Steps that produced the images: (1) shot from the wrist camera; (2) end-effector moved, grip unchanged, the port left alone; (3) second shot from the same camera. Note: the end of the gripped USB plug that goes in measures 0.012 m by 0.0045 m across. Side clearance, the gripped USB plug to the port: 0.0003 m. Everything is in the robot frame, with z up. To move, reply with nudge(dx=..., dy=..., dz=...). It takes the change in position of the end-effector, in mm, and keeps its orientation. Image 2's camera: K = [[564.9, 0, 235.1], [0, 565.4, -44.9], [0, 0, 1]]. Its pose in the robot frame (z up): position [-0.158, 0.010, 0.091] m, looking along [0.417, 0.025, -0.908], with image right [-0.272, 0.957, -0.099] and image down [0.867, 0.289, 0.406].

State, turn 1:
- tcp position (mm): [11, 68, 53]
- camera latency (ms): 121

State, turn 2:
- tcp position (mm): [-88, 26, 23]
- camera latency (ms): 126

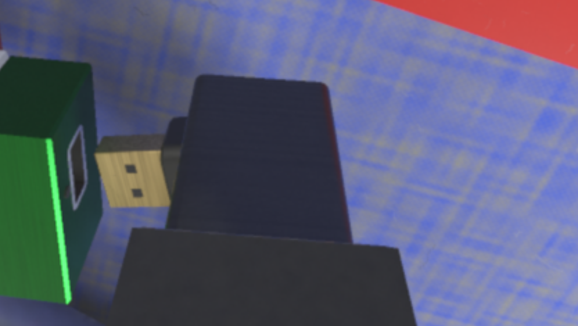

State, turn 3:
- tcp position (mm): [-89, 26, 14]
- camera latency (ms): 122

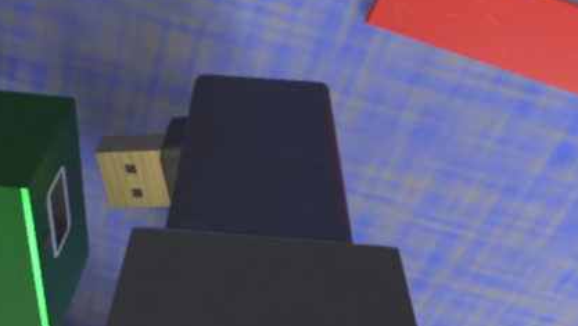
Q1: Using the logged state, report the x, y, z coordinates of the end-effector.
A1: [-89, 26, 14]
